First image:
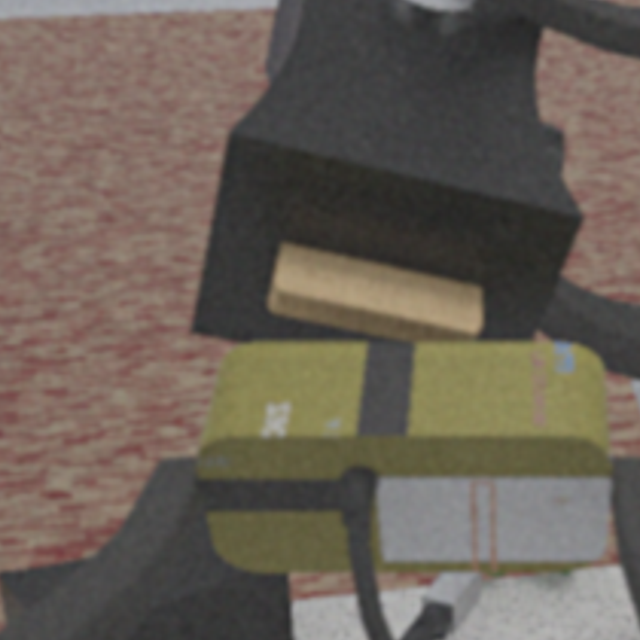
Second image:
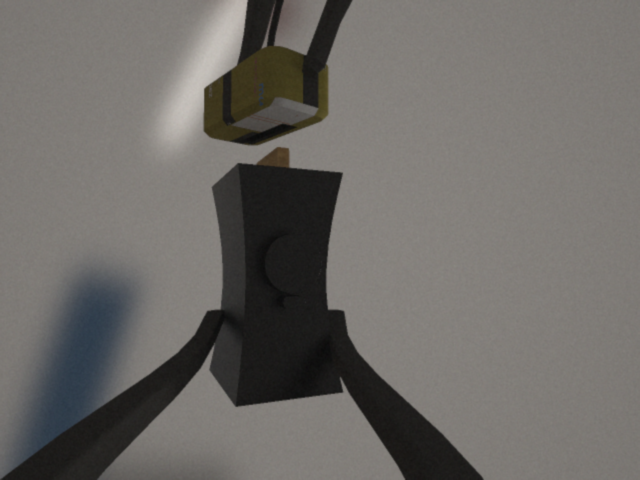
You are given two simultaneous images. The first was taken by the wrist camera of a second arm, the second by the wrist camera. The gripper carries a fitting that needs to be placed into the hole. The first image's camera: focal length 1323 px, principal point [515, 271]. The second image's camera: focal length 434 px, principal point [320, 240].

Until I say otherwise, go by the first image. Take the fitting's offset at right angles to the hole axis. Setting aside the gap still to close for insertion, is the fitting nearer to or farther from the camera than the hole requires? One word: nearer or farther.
nearer
